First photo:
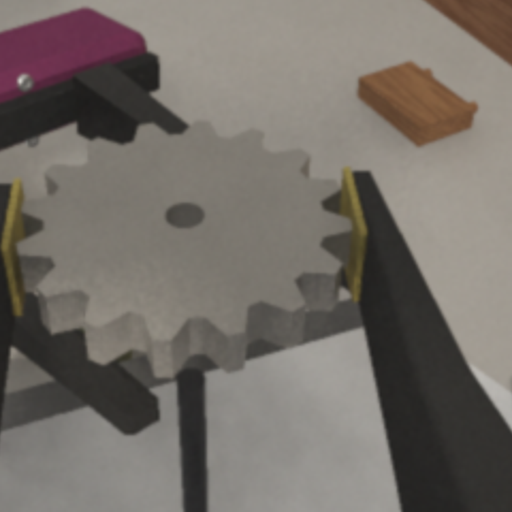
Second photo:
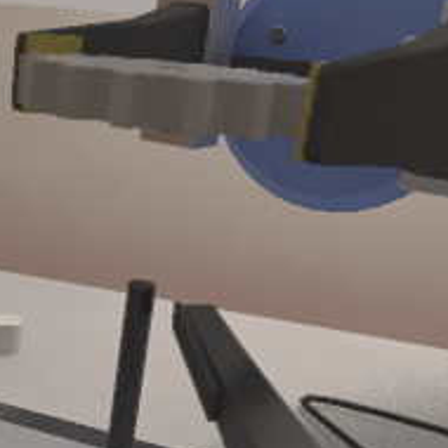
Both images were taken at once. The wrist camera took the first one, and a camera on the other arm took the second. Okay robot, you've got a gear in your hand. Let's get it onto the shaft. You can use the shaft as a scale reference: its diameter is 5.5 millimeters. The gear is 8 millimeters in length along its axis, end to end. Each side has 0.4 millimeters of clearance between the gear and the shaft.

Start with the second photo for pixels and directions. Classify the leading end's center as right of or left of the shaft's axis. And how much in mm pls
0.0 mm
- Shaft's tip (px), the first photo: (190, 378)
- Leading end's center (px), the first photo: (186, 251)
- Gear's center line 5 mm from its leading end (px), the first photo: (185, 229)
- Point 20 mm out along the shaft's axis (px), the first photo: (188, 304)
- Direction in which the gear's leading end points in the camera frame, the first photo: [-0.01, 0.78, 0.63]
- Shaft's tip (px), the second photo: (142, 284)
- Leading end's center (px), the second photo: (165, 113)
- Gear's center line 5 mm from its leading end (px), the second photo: (169, 84)
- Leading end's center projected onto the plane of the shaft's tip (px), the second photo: (142, 284)
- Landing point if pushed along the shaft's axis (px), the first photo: (190, 378)
